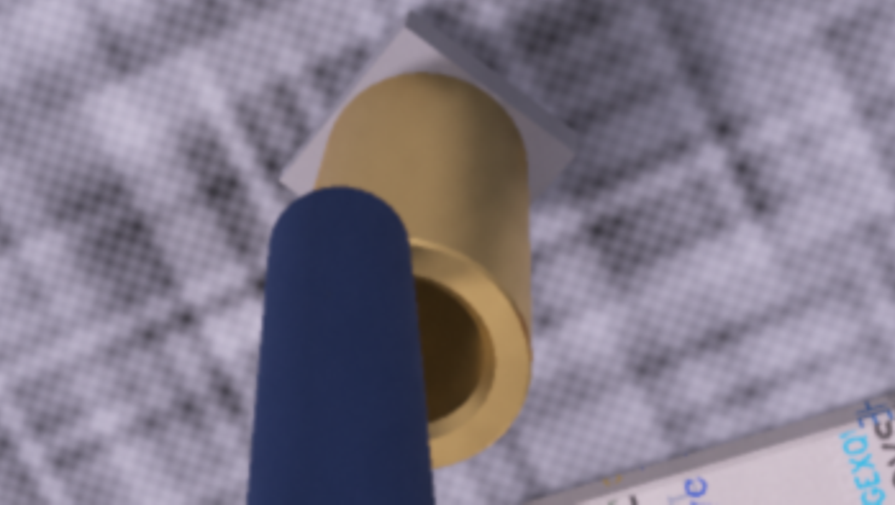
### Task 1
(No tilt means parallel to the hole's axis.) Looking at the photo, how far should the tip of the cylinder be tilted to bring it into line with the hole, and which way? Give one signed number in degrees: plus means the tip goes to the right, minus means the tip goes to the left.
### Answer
6°

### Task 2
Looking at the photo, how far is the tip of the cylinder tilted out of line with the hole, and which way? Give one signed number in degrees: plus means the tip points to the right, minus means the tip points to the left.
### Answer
-6°

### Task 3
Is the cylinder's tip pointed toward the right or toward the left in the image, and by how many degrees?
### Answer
Toward the left, 6°

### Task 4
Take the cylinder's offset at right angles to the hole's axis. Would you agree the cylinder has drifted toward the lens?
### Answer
Yes

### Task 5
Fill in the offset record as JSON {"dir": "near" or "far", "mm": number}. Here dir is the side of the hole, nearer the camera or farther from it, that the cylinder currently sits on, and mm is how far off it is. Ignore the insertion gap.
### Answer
{"dir": "near", "mm": 9.9}

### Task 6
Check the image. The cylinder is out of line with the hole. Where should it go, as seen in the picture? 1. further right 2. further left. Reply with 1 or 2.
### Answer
1
